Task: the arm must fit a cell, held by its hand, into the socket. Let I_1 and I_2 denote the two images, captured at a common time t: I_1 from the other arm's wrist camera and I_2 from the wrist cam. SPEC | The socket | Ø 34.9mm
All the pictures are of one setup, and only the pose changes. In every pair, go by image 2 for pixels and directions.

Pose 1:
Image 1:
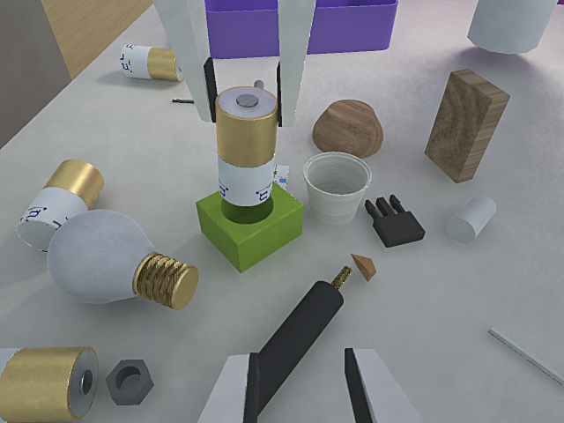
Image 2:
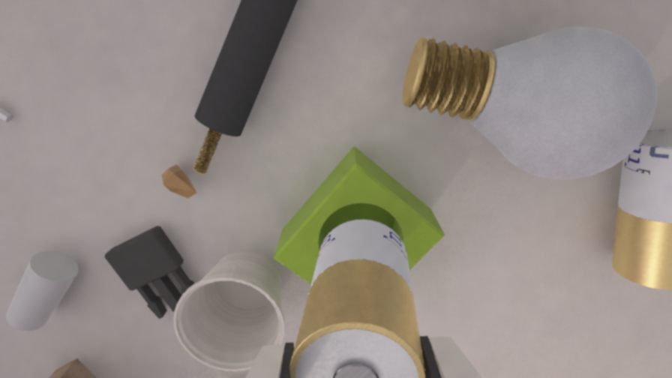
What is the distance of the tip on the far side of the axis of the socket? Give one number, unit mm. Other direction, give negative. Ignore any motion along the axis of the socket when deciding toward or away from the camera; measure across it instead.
-0.4
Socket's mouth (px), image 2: (360, 242)
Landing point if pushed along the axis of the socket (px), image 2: (361, 241)
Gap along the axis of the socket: 15.2 mm

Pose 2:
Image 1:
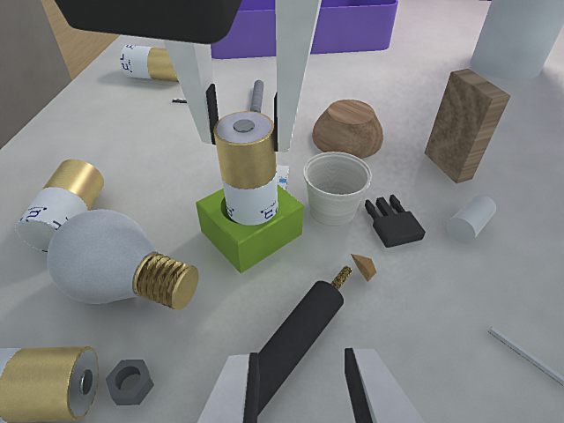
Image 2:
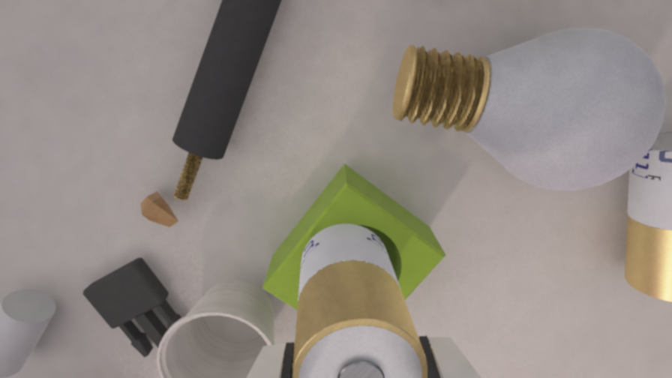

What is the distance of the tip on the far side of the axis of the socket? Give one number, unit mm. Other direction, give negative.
-2.1
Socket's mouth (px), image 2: (355, 267)
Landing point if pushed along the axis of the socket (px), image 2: (344, 263)
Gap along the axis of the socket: 0.7 mm

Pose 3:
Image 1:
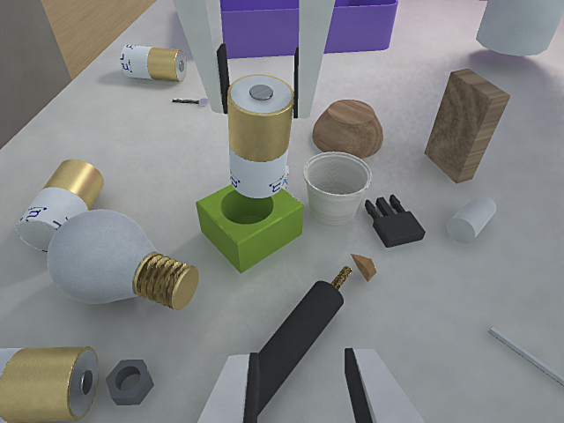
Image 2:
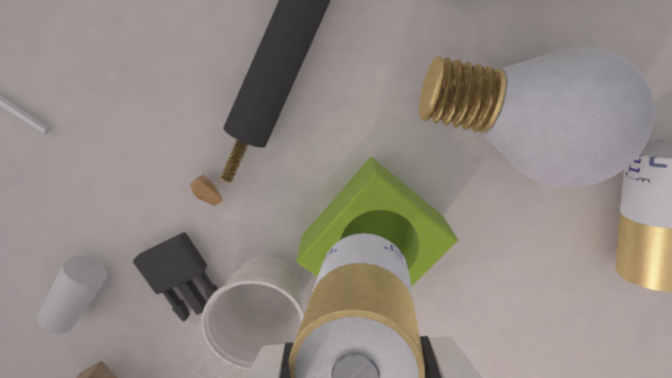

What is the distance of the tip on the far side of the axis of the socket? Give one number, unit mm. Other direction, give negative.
-1.4
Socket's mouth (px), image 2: (379, 247)
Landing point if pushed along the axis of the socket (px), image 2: (361, 247)
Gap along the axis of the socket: 24.7 mm

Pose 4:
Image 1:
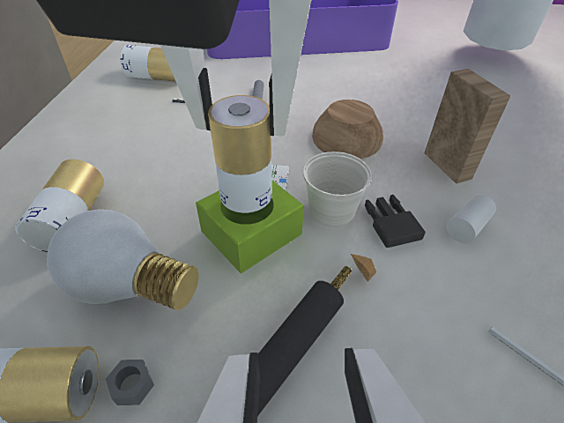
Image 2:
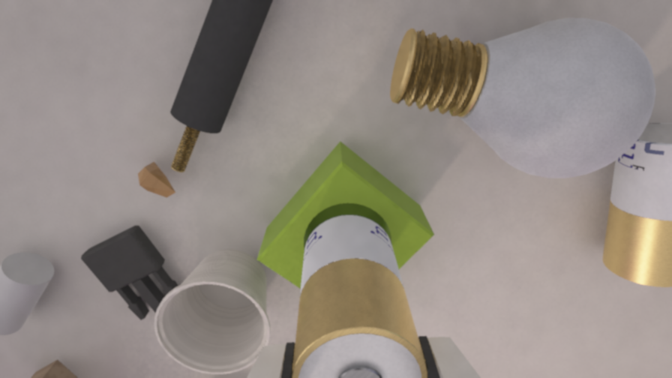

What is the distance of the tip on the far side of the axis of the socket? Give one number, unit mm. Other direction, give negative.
-0.5
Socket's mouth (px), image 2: (347, 243)
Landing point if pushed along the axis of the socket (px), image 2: (347, 242)
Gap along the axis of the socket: 9.5 mm

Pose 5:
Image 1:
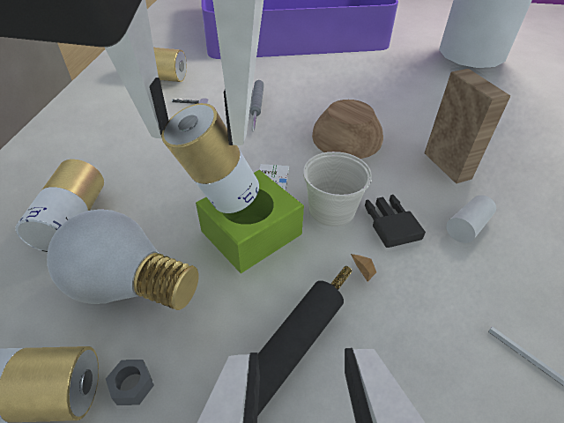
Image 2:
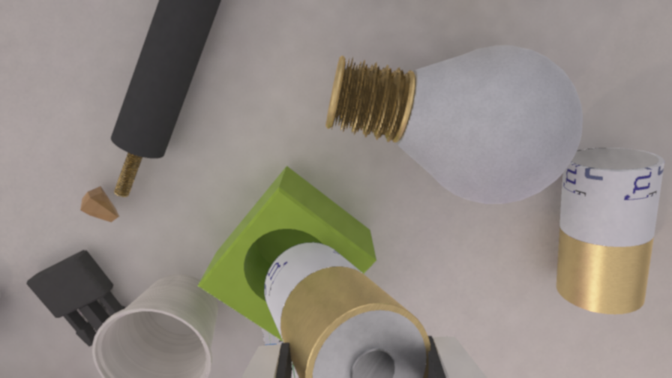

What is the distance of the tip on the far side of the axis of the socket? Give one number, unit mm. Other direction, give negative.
1.5
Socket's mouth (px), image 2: (288, 269)
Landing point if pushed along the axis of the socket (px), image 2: (309, 275)
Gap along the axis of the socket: 7.1 mm

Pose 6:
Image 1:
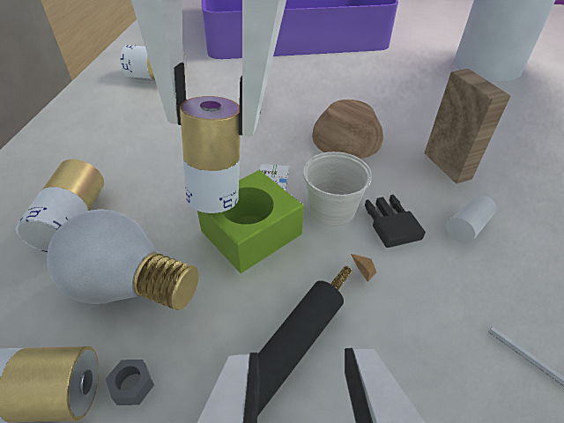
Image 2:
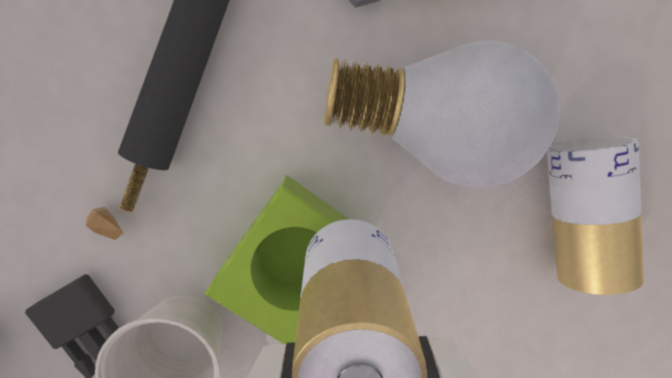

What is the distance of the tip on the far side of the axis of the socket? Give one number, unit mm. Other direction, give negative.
-5.3
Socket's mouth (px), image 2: (295, 269)
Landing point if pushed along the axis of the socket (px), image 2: (347, 252)
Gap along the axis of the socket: 7.6 mm
